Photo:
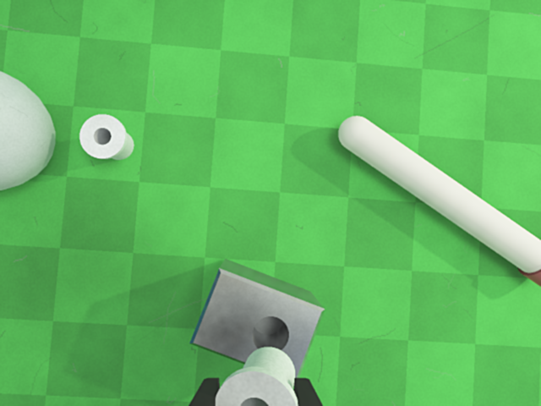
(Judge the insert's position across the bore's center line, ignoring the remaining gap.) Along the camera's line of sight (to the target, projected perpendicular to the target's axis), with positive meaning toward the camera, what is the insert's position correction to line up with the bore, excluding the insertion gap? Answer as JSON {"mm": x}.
{"mm": -2.9}

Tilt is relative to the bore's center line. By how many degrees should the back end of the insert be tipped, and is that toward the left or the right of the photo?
12°, toward the right.

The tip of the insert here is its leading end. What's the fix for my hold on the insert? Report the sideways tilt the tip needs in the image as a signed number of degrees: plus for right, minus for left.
-12°

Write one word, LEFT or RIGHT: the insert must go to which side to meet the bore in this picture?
RIGHT

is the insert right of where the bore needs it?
no

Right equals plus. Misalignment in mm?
-1.9 mm
